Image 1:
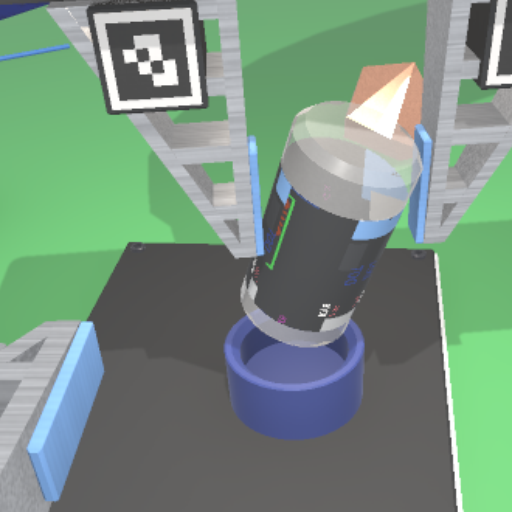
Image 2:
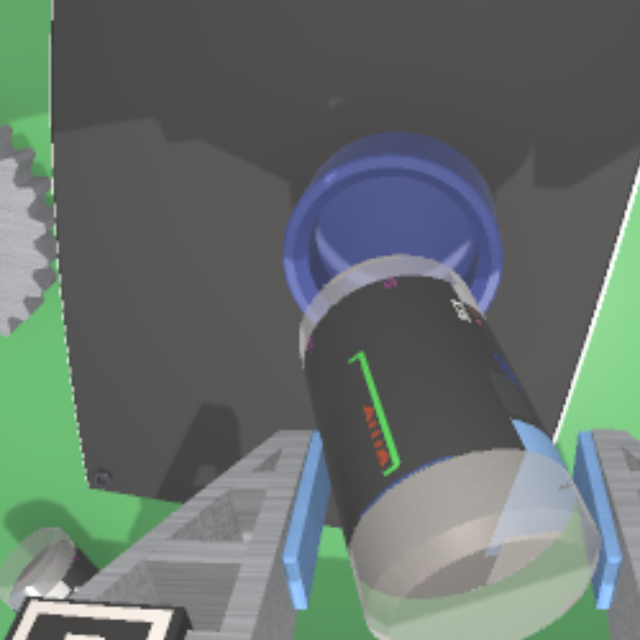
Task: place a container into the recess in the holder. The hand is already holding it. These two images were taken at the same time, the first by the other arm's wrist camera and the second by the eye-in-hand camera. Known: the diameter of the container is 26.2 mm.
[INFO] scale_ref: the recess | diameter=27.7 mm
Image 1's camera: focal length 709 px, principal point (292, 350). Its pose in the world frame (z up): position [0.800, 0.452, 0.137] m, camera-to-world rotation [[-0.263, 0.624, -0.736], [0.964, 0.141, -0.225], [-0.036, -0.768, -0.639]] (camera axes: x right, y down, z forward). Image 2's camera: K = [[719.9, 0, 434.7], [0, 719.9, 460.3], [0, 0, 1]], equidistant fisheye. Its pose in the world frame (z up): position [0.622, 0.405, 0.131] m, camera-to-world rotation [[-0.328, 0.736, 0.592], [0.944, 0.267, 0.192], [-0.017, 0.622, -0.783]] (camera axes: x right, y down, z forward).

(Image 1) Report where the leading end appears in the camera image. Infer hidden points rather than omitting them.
(293, 310)
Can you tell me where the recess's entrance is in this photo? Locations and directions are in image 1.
(293, 341)
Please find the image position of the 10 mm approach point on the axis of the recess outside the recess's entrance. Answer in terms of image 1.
(292, 309)
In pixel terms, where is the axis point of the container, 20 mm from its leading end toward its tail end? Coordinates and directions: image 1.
(317, 247)
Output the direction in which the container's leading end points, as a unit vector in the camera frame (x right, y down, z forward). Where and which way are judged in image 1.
[-0.27, 0.64, 0.72]
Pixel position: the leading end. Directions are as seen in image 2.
(385, 324)
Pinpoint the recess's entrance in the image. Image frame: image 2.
(391, 262)
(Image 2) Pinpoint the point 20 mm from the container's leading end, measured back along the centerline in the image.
(421, 417)
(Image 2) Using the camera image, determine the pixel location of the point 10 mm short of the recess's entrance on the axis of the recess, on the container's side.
(386, 288)
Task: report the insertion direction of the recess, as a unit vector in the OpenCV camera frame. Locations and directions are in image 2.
[0.02, -0.62, 0.78]
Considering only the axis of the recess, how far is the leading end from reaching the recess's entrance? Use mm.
13.2 mm
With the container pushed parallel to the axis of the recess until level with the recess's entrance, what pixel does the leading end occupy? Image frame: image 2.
(392, 287)
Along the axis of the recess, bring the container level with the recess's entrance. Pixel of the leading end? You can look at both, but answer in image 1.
(295, 352)
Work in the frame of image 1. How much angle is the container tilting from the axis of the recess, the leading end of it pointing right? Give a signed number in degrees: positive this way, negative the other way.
-17
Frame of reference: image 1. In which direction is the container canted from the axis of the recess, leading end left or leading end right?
left
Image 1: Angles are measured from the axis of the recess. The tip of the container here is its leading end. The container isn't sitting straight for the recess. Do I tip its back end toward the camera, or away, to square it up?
Away
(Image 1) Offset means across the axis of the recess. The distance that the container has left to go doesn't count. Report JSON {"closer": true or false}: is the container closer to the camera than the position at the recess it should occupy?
{"closer": true}
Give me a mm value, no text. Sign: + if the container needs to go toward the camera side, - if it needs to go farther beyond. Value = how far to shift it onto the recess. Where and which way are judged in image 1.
-4.3
